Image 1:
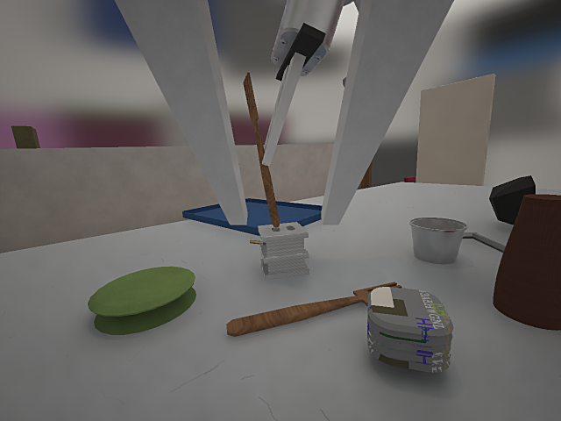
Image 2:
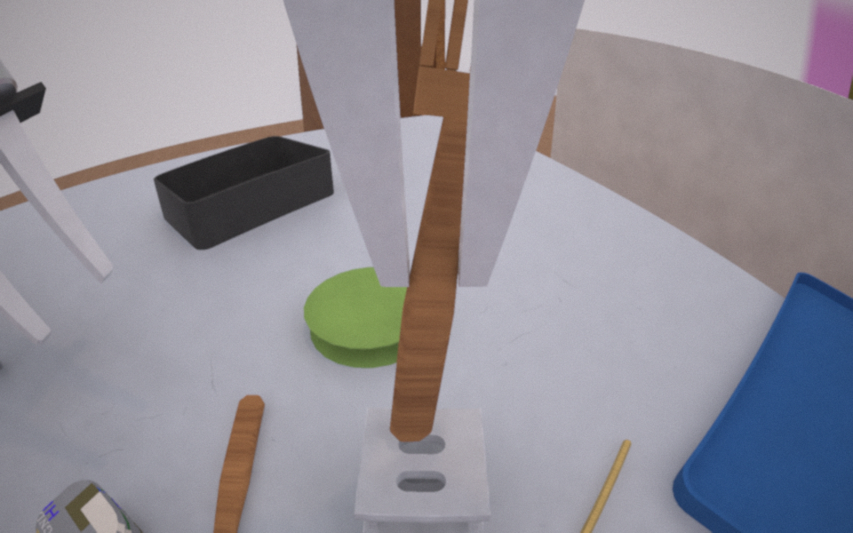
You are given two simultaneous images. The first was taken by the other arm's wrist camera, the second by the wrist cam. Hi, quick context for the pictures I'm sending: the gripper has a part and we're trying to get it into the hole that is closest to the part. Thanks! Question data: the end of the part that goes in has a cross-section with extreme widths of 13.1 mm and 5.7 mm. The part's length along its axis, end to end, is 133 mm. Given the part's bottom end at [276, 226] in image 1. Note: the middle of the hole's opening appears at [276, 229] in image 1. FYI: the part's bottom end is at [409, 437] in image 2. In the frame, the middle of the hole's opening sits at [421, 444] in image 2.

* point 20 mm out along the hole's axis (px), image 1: [274, 208]
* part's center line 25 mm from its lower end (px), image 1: [271, 199]
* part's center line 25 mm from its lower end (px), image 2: [418, 378]
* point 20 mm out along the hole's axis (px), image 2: [420, 405]
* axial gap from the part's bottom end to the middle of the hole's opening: 3.6 mm
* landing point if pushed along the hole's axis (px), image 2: [410, 444]
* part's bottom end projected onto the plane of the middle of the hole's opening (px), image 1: [276, 230]

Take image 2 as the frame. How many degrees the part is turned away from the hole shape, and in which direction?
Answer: 10° counterclockwise

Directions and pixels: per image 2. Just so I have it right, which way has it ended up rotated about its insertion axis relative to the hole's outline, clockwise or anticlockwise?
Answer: Anticlockwise

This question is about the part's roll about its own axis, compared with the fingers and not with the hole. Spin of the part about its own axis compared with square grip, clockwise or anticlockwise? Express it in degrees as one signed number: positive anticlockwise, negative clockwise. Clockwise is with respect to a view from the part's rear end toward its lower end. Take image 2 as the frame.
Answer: 10

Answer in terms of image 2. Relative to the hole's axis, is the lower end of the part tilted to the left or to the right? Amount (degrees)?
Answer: 8 deg left

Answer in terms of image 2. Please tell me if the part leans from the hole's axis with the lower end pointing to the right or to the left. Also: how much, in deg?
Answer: 8 deg left

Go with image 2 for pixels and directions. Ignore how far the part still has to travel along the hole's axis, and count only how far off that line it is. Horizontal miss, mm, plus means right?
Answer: -3.7 mm

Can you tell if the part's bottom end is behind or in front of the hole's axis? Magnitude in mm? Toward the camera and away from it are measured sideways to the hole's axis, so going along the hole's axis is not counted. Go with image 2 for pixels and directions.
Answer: 0.3 mm behind

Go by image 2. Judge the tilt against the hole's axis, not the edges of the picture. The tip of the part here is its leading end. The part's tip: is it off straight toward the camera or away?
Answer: Toward, by 7°.
